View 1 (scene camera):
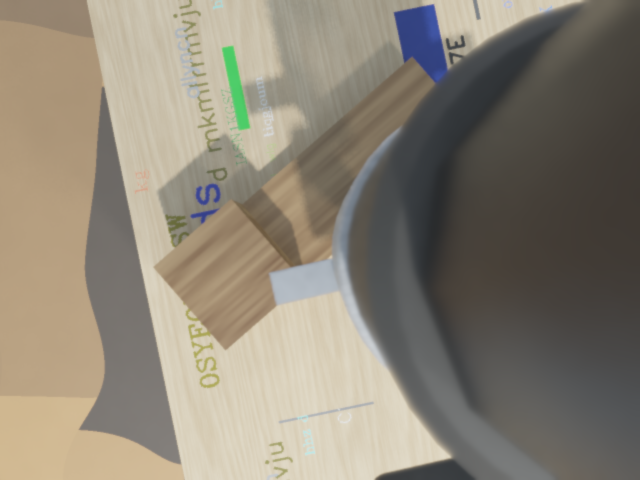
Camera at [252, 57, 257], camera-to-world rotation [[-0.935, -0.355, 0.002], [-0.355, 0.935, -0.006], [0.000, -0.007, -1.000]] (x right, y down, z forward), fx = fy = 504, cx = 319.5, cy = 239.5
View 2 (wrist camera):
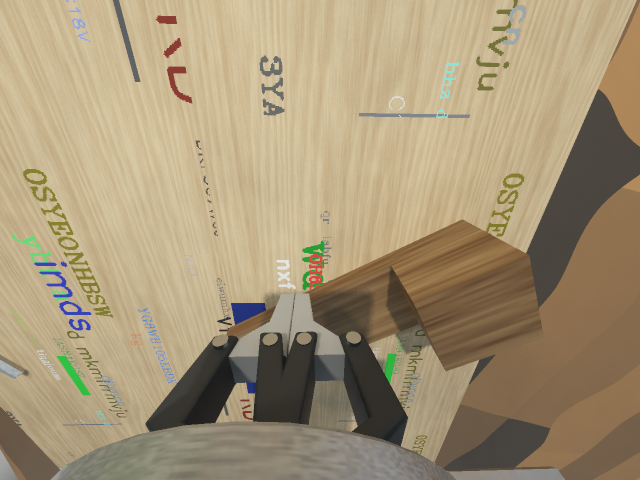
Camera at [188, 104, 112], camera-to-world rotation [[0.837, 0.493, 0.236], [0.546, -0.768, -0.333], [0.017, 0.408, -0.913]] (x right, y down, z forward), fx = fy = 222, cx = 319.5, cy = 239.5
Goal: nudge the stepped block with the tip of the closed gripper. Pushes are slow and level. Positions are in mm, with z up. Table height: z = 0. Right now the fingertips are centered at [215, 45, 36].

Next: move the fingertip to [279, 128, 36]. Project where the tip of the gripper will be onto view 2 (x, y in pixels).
[558, 228]

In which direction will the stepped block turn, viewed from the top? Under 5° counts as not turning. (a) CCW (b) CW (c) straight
c

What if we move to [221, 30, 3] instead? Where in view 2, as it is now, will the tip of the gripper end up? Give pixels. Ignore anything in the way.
[295, 289]

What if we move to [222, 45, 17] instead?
[311, 286]
